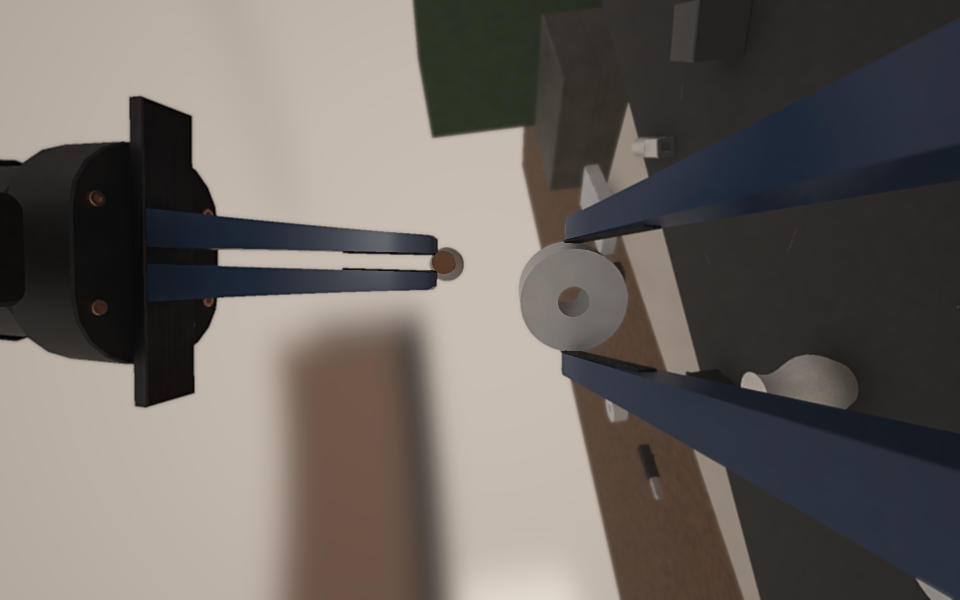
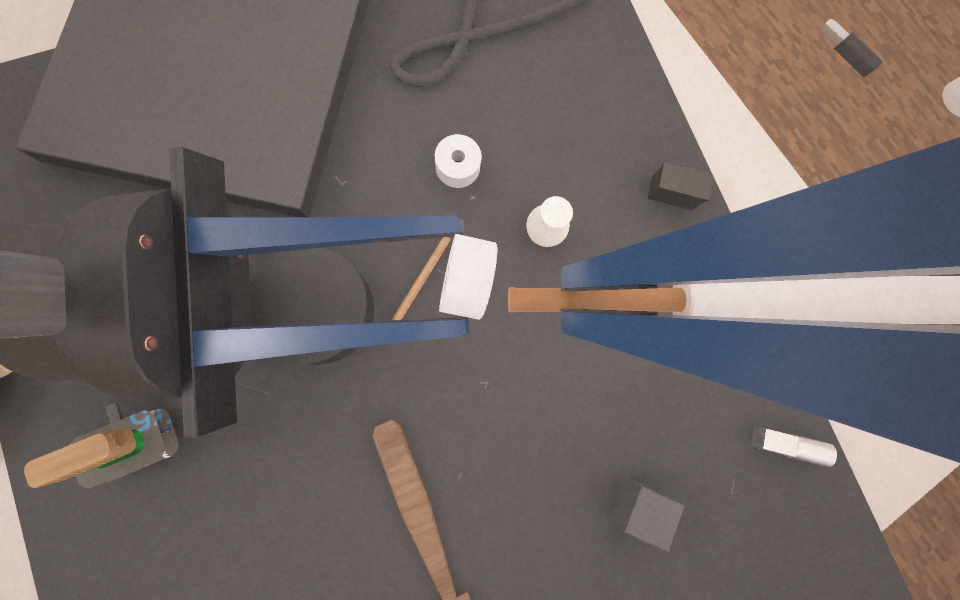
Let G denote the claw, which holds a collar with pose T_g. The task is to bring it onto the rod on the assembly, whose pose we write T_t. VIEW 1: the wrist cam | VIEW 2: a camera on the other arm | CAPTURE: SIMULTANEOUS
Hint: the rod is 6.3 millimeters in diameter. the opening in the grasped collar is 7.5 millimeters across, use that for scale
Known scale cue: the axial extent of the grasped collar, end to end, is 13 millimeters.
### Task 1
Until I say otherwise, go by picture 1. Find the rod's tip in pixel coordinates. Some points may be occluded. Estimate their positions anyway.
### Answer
(443, 262)
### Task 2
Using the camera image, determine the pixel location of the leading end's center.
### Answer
(566, 288)
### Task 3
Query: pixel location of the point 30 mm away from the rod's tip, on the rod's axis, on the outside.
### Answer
(439, 260)
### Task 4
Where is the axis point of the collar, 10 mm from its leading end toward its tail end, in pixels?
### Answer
(571, 298)
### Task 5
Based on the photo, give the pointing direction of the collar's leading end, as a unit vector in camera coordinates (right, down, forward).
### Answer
[0.05, -0.26, 0.96]
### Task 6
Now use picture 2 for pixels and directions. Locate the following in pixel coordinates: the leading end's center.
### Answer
(487, 281)
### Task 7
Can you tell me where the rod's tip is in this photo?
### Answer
(509, 299)
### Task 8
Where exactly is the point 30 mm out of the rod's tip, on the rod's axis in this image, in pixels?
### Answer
(391, 299)
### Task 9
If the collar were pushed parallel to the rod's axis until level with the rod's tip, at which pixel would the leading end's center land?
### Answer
(499, 281)
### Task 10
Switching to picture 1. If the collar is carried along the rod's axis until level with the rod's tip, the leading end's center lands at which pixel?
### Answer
(563, 288)
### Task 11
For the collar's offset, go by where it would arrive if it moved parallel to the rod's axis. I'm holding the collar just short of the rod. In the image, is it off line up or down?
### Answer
down
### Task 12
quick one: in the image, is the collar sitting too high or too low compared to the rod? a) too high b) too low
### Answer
b
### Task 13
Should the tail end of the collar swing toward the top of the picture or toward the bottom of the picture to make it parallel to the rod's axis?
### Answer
up
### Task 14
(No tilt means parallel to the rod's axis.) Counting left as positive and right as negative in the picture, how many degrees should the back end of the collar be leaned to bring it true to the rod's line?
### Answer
-6°
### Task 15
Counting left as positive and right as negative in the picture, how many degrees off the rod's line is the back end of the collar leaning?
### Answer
6°
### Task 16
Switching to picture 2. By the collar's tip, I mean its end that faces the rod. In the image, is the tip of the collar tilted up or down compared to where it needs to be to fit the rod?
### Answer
down
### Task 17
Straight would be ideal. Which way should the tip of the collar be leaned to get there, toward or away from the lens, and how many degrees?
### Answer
Toward the lens, 5°
